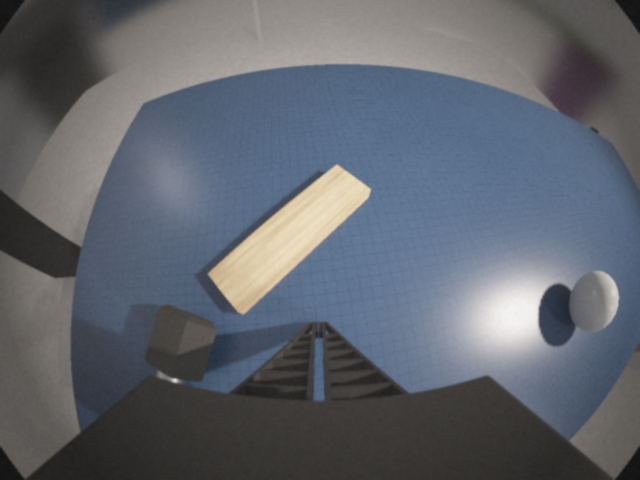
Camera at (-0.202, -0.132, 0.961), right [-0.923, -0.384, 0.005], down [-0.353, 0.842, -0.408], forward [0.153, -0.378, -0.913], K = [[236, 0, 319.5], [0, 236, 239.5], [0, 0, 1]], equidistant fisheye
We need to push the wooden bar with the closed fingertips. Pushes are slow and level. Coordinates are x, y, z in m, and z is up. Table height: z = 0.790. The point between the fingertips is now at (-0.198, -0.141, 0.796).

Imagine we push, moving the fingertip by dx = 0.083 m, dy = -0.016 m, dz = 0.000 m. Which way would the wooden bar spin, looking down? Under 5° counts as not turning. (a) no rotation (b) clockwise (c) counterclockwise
b

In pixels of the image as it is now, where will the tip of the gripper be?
(228, 259)

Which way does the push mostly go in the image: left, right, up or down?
left

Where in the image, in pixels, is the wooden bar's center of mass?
(293, 232)

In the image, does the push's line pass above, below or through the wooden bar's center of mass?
Below it

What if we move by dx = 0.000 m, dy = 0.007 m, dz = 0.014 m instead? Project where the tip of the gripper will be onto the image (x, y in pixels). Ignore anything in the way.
(314, 334)

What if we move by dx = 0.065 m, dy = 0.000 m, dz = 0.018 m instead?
(229, 281)

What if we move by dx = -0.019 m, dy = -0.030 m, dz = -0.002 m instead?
(360, 295)

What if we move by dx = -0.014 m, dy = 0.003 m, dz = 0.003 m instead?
(336, 335)
